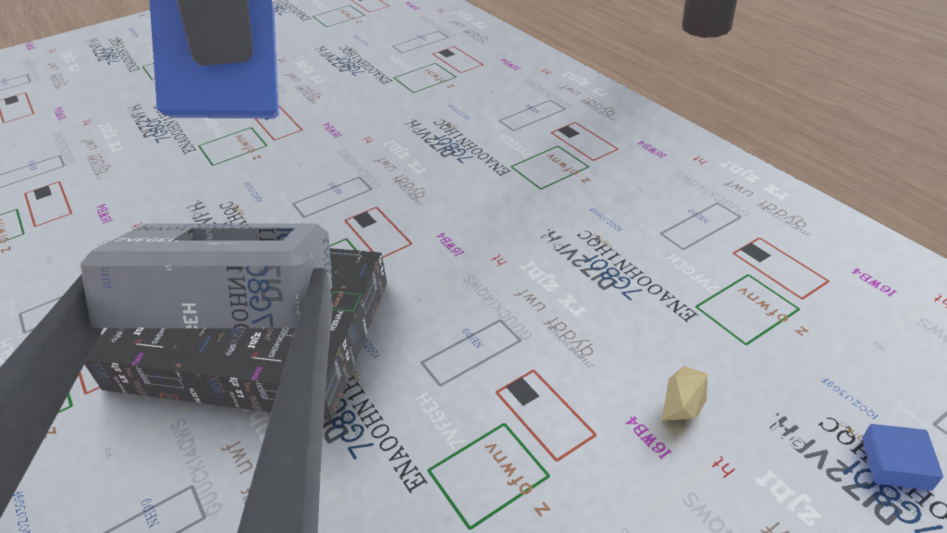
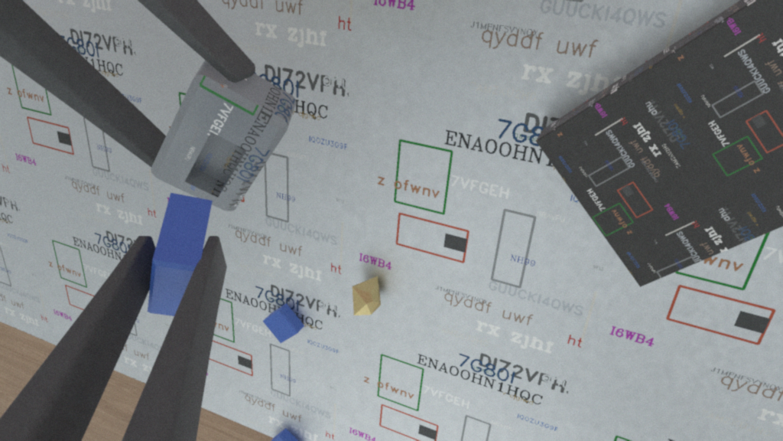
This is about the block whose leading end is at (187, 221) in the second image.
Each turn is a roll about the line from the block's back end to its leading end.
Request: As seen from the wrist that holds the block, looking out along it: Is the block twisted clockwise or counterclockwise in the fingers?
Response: Clockwise
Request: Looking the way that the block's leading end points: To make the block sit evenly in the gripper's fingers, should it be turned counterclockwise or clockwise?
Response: Counterclockwise
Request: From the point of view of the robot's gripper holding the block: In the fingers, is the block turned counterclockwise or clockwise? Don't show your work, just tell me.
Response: Clockwise
